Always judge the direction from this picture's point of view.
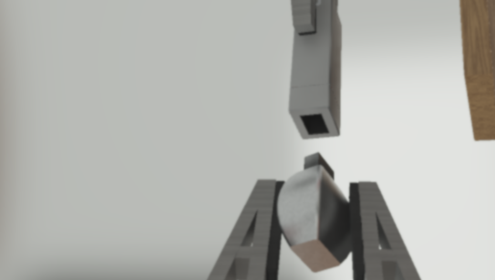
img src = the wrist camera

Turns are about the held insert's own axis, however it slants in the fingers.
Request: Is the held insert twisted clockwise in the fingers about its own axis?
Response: No
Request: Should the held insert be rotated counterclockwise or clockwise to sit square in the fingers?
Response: Clockwise
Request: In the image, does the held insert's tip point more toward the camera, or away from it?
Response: Away
